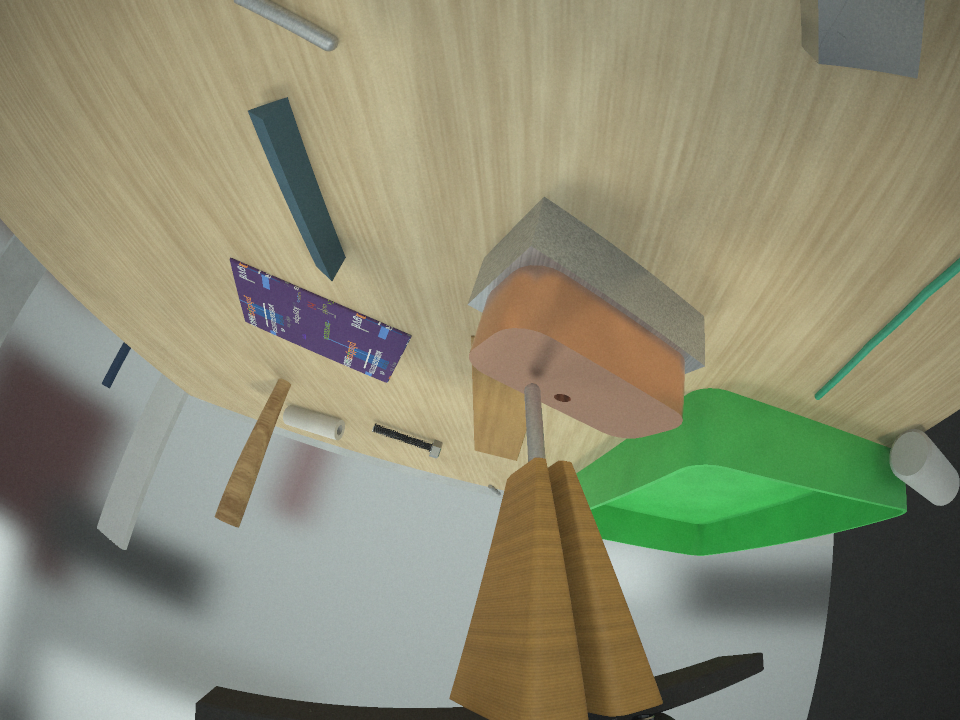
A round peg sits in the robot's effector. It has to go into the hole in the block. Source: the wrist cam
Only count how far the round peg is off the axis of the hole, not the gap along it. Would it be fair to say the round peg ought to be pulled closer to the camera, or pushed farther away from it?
pushed
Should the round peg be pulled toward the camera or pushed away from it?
pushed
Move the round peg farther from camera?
Yes
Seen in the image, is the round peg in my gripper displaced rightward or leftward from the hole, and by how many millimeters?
Leftward, 9 mm
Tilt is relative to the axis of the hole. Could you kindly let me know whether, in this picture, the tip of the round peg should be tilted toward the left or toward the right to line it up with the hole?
The tip should be tilted toward the right.
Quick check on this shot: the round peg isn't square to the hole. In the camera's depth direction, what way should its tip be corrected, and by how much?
Toward the camera, 5°
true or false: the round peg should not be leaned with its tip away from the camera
true
